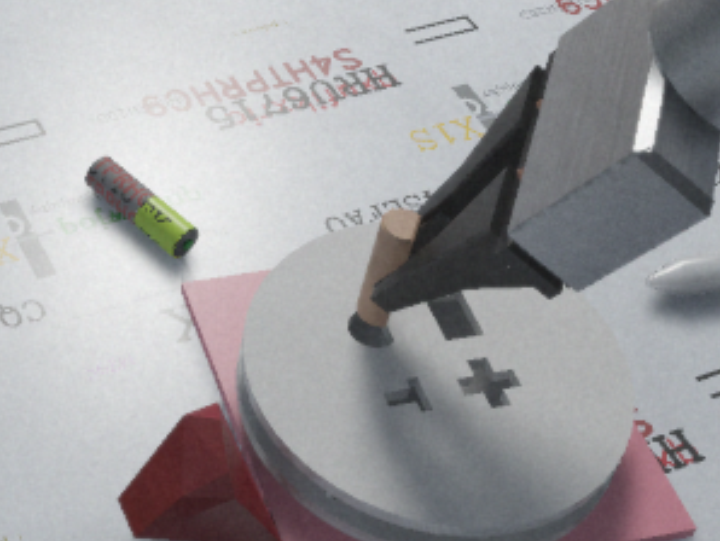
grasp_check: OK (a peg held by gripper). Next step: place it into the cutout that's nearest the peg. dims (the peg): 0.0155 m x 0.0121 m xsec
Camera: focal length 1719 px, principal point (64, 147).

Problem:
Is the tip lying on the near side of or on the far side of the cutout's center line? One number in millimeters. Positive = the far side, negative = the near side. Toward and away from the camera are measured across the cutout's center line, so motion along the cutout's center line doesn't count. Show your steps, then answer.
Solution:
Tip at (377, 310), cutout at (372, 328)
Gap along the axis ≈ 4.5 mm
Pushed straight in, it lands at (375, 319)
Its miss has a component of 9.2 px to the far side
Scale that way ≈ 2.12 px/mm
Offset = 9.2 / 2.12 = 4.3 mm
Answer: 4.3
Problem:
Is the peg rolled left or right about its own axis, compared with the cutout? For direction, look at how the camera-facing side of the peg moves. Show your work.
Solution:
Across its tip, its midline runs from (363, 306) to (391, 315)
Matched to the cutout, that would run from (363, 313) to (391, 308)
So it's rolled about 35° left
Answer: left
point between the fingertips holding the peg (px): (387, 275)
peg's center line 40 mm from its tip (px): (401, 235)
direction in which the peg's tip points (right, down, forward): [-0.06, 0.69, 0.72]
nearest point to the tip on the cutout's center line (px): (375, 319)
